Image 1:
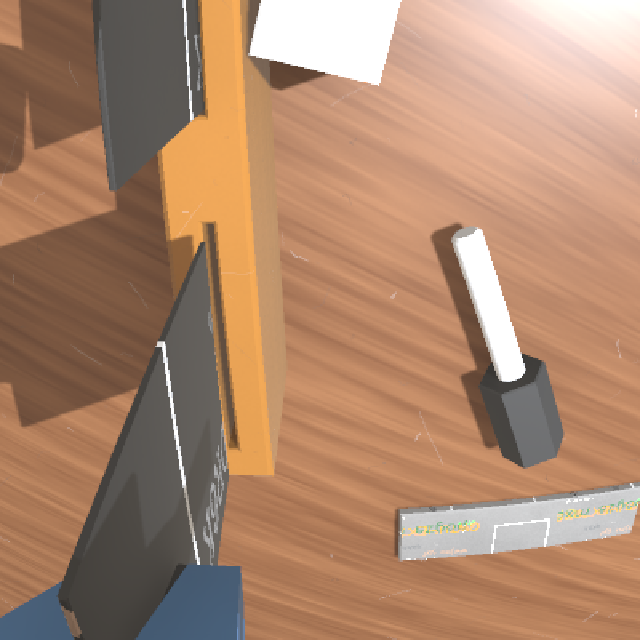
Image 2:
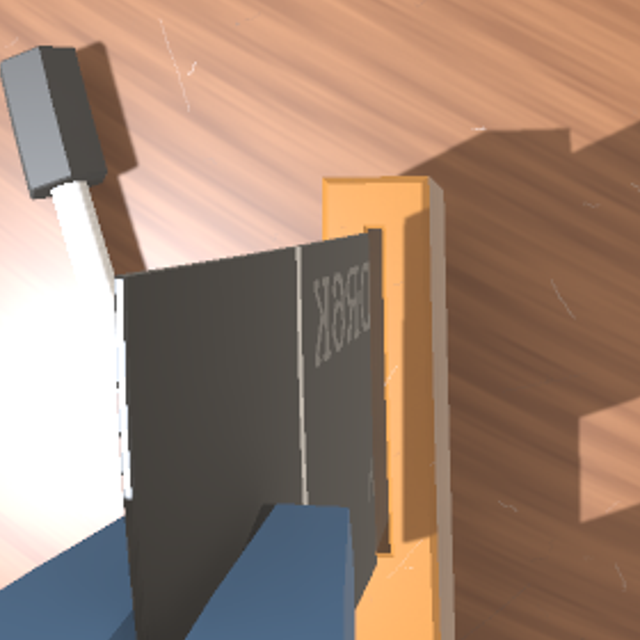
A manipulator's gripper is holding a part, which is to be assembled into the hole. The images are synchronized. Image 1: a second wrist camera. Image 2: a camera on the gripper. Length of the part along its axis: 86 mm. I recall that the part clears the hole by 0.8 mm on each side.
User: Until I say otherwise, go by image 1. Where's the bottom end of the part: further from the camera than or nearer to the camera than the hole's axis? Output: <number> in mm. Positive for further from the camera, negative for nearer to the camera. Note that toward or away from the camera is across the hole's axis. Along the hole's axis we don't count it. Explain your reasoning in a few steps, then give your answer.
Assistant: Leading end at (215, 369), hole at (220, 348)
Gap along the axis ≈ 8.6 mm
Pushed straight in, it lands at (221, 347)
Its miss has a component of 0.5 px nearer to the camera
Scale that way ≈ 4.0 px/mm
Offset = 0.5 / 4.0 = 0.1 mm
Answer: -0.1
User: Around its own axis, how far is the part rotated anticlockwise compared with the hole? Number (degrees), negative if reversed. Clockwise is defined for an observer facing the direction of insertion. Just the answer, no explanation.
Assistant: 0
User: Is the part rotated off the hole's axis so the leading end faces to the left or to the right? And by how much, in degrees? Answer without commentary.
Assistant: 2 degrees left
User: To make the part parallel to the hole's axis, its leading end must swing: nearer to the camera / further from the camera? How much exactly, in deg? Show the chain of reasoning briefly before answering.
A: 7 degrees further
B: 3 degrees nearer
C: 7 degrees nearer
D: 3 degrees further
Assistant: If it were straight, the part would be seen about 33° from end-on
It's seen about 30° from end-on
Its tail end leans 33 - 30 = 3° nearer to the camera, so its leading end points further from the camera
Answer: B
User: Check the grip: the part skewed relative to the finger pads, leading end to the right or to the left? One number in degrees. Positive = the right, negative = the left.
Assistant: -3
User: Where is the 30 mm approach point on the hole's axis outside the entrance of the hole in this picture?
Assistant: (194, 432)
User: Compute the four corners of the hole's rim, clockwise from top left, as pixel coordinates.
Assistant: (201, 224), (213, 224), (237, 450), (227, 450)
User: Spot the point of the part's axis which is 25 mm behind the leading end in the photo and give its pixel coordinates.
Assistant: (199, 439)
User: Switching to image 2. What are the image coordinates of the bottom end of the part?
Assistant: (369, 405)
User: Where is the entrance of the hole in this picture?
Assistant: (377, 396)
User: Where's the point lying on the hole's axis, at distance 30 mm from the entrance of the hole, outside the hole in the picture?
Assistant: (350, 433)
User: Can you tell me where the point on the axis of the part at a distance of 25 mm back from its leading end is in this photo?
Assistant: (334, 446)
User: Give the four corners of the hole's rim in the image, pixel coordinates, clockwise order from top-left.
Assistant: (367, 228), (381, 228), (390, 554), (375, 553)
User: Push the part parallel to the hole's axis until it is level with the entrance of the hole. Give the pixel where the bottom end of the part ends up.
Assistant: (375, 396)
